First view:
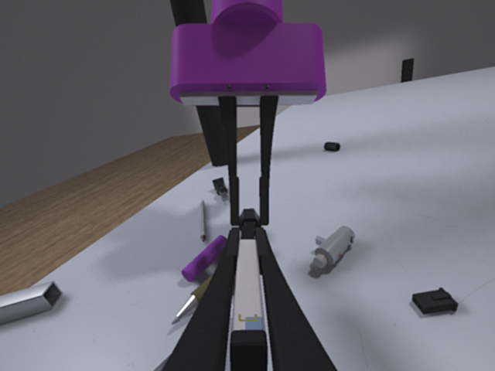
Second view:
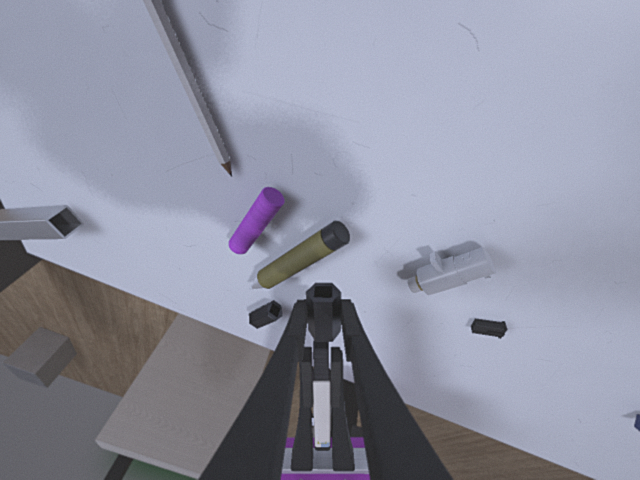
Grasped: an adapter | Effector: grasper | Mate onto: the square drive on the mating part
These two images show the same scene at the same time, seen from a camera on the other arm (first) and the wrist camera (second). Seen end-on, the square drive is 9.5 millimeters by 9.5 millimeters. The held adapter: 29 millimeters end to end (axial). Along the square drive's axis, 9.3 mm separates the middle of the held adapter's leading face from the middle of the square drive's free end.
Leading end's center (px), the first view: (250, 227)
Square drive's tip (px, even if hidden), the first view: (247, 231)
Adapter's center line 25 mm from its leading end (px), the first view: (249, 218)
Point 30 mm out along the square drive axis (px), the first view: (247, 219)
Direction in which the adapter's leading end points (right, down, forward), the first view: [0.02, 0.17, -0.99]
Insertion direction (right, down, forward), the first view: [0.00, 0.17, -0.99]
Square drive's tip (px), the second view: (321, 343)
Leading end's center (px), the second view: (324, 331)
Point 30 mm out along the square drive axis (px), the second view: (320, 303)
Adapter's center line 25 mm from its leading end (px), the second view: (323, 297)
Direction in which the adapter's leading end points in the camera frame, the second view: [0.03, 0.89, 0.46]
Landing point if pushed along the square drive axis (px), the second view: (324, 342)
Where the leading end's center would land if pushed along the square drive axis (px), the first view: (250, 232)
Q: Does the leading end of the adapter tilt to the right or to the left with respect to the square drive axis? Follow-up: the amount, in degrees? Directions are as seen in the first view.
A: Right, 1.2°
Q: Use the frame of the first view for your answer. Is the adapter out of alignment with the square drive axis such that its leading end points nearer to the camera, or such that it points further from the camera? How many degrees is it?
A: 0.0°
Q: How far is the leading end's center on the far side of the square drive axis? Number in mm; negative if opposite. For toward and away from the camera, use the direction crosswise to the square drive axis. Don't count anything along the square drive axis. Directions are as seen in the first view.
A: +0.5
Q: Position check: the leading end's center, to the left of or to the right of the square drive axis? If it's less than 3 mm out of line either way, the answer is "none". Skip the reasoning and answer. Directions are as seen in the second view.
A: none
